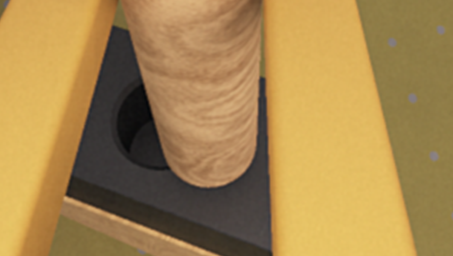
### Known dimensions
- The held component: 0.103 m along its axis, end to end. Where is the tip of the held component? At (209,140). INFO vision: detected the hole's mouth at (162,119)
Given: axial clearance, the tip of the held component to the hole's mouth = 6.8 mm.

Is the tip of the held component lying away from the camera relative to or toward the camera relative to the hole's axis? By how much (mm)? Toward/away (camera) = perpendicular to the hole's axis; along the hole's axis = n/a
Toward, 10 mm
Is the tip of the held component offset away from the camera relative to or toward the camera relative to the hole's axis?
Toward
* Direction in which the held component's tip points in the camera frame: [0.00, 0.47, 0.89]
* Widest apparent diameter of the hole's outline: 93 px
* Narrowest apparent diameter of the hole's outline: 87 px
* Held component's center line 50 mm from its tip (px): (200,61)
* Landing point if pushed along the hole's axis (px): (210,148)
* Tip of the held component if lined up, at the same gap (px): (159,110)
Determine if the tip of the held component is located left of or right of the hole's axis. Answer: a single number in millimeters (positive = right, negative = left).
11
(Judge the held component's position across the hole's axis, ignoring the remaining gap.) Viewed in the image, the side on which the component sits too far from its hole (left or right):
Right
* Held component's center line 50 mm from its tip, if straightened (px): (200,61)
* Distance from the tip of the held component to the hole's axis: 15 mm
